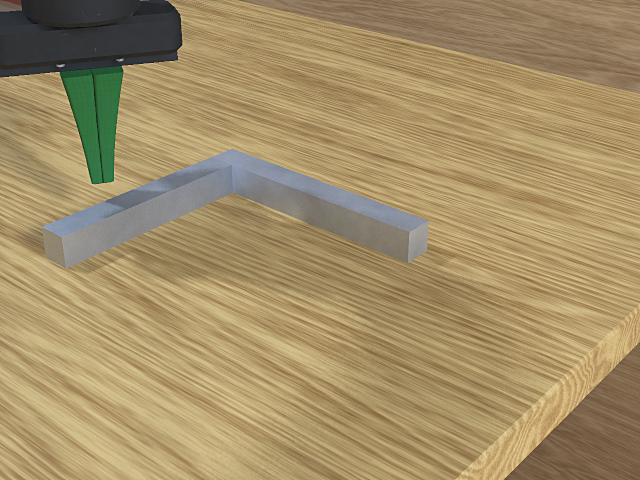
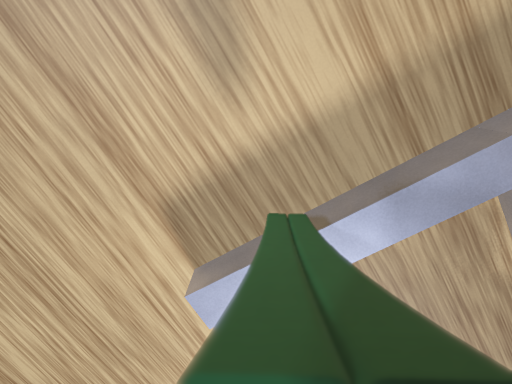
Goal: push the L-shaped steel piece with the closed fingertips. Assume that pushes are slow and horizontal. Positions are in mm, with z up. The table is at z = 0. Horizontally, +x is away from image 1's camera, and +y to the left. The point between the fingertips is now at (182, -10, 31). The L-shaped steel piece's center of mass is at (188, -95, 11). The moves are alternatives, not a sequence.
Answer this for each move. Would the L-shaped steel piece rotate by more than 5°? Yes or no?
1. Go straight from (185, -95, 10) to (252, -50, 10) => No
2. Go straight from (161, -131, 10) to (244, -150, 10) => Yes
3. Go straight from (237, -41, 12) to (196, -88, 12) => No
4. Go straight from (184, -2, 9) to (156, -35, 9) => Yes
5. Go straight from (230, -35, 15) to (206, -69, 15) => No
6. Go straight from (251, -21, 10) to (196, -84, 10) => No
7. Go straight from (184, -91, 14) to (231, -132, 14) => No
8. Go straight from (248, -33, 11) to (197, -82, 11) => No
